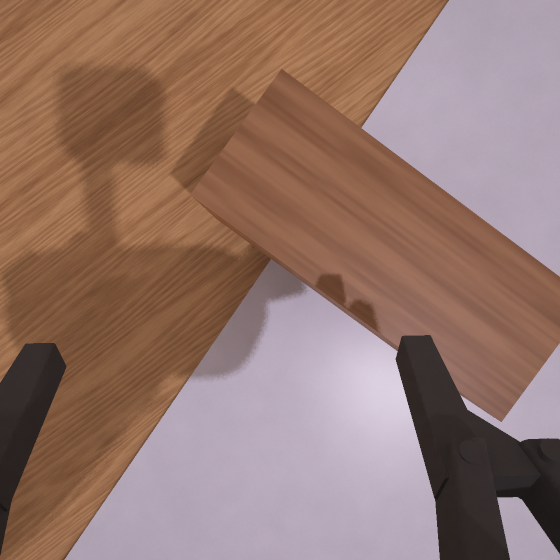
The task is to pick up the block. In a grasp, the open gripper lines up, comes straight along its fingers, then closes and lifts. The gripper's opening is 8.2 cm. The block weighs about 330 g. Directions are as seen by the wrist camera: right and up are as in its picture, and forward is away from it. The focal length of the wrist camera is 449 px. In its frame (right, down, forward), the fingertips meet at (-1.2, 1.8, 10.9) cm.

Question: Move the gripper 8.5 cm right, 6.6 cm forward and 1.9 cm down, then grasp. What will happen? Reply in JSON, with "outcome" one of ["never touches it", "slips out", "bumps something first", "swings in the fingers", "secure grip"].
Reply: {"outcome": "slips out"}

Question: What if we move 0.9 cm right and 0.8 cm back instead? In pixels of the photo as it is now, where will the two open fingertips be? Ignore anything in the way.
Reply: (85, 361) and (449, 353)
